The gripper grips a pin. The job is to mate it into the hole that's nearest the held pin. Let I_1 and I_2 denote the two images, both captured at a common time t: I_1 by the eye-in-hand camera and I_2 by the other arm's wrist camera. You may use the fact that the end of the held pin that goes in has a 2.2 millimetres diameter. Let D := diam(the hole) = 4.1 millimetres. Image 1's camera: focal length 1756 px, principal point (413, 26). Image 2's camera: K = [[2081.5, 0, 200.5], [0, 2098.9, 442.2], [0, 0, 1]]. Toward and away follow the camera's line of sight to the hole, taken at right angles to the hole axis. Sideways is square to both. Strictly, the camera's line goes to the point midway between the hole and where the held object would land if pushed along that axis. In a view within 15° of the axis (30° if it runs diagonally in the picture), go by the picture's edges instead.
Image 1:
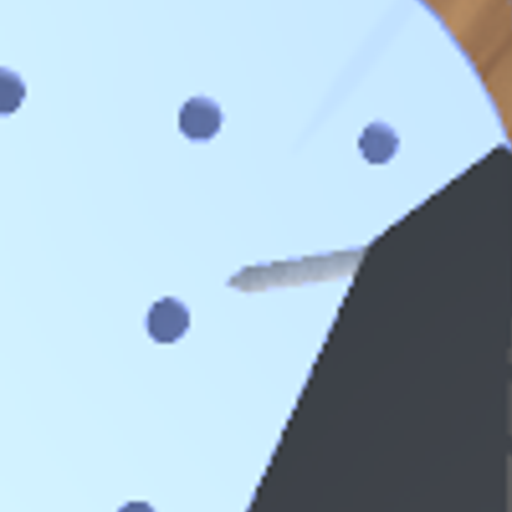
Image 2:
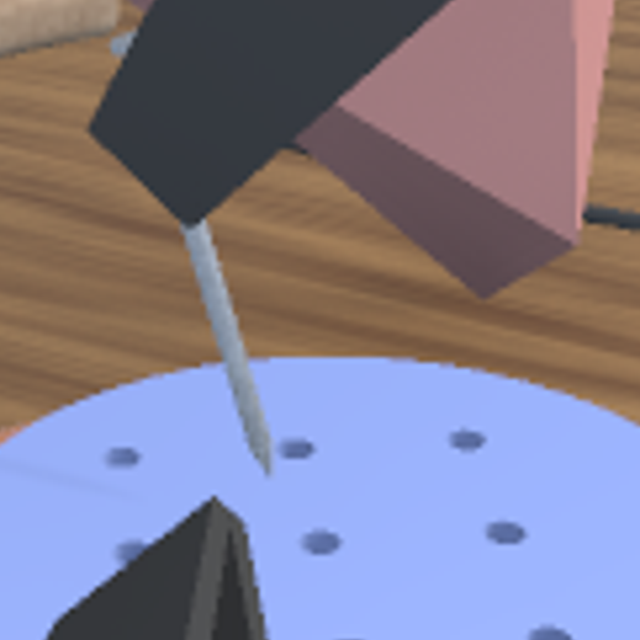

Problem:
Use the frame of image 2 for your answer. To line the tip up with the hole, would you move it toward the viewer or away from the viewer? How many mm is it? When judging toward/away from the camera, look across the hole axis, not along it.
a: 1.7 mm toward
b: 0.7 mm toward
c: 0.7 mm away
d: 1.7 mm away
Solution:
a
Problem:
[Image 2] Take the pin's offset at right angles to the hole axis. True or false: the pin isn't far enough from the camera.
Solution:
False
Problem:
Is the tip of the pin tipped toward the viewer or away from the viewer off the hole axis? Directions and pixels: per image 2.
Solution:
toward
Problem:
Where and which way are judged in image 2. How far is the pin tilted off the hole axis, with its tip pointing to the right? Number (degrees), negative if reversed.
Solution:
16
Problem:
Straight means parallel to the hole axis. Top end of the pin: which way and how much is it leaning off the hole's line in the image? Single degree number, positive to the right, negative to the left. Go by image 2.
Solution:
-16°
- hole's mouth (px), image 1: (167, 320)
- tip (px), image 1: (227, 283)
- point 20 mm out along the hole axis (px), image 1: (257, 371)
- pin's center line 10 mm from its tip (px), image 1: (292, 272)
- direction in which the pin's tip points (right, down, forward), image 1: [-0.60, 0.20, 0.77]
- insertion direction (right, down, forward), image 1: [-0.47, -0.05, 0.88]
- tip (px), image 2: (270, 476)
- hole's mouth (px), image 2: (320, 542)
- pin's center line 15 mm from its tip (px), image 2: (226, 331)
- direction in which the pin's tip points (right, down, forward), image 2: [0.28, 0.88, 0.38]
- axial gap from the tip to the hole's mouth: 6.0 mm
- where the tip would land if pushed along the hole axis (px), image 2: (269, 531)
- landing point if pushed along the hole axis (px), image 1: (201, 271)
